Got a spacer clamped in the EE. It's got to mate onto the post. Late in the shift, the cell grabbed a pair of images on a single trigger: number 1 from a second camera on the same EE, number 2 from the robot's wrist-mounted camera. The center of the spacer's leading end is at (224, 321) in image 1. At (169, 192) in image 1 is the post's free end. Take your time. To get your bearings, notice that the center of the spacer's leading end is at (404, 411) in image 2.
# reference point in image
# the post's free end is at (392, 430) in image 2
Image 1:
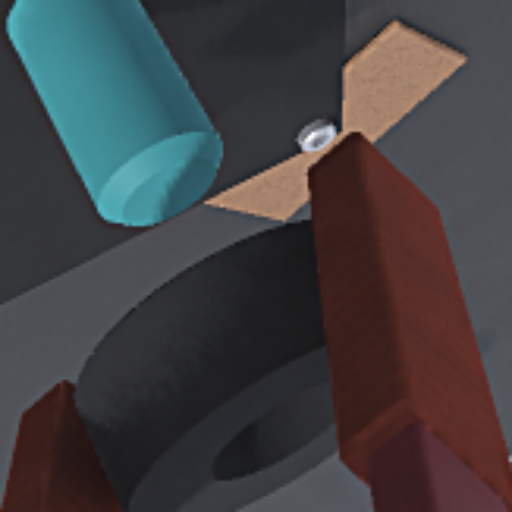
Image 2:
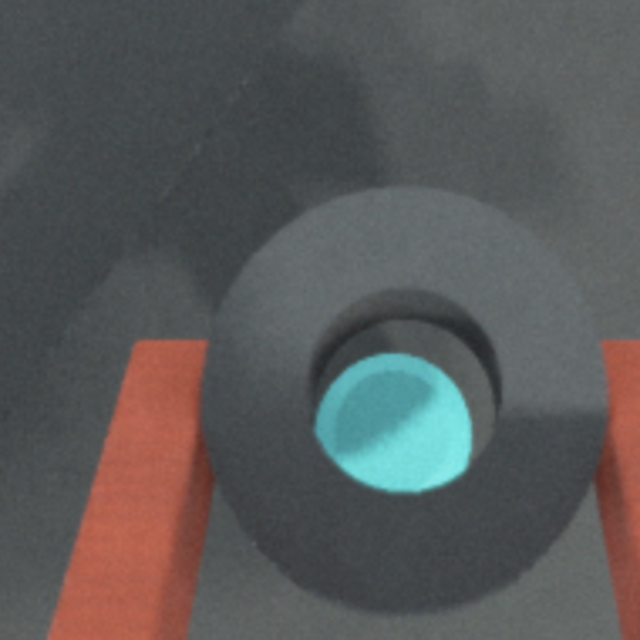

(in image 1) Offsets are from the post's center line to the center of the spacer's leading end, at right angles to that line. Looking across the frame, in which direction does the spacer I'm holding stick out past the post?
To the left.
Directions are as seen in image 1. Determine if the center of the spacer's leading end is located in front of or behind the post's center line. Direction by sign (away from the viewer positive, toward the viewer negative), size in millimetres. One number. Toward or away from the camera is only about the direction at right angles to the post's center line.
-0.3
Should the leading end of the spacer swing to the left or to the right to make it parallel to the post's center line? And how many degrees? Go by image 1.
0 degrees
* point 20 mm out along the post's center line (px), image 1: (261, 360)
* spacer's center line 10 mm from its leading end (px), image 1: (274, 412)
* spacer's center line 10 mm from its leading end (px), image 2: (404, 390)
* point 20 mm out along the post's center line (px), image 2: (391, 391)
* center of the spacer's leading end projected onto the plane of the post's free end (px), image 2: (404, 439)
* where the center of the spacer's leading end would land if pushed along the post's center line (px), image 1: (158, 198)
